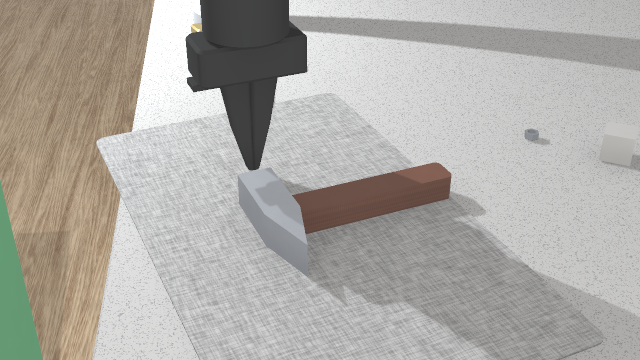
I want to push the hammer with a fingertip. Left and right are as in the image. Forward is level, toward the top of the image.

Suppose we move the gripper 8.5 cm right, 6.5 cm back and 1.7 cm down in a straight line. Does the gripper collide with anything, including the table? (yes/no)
yes
